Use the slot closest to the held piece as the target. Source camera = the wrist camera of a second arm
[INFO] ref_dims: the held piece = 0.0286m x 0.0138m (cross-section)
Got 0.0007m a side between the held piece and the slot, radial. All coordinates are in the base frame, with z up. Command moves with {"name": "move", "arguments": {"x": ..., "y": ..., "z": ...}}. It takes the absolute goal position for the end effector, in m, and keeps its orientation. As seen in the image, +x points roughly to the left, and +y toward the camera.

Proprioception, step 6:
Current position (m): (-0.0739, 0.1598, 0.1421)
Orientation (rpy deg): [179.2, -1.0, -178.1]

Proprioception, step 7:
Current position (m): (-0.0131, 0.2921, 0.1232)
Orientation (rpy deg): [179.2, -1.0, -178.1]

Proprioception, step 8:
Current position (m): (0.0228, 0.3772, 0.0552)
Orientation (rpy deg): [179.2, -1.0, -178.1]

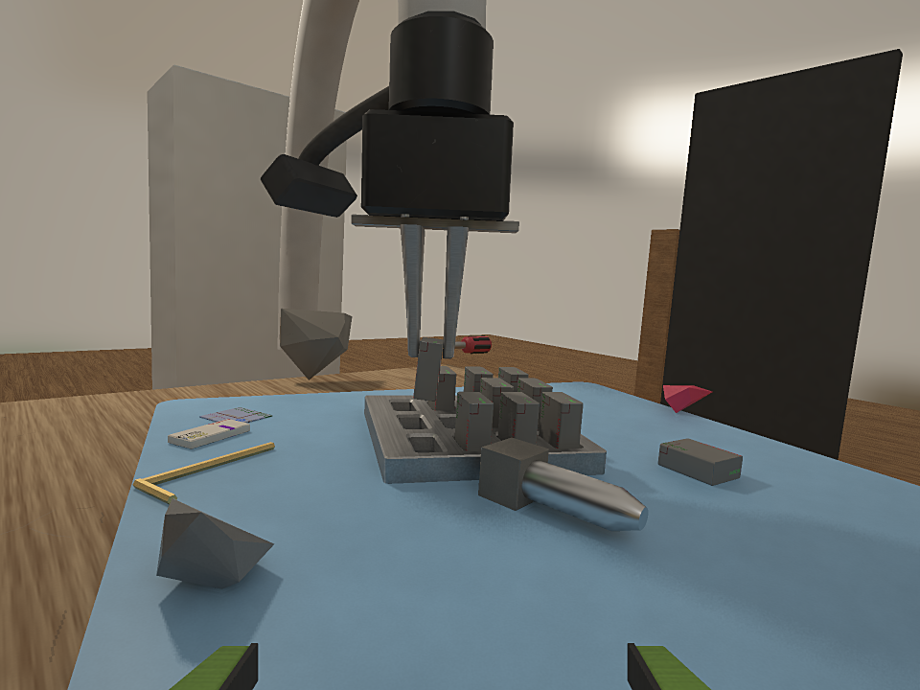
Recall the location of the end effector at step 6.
(-0.0739, 0.1598, 0.1421)
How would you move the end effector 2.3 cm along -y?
{"name": "move", "arguments": {"x": 0.0228, "y": 0.3542, "z": 0.0552}}
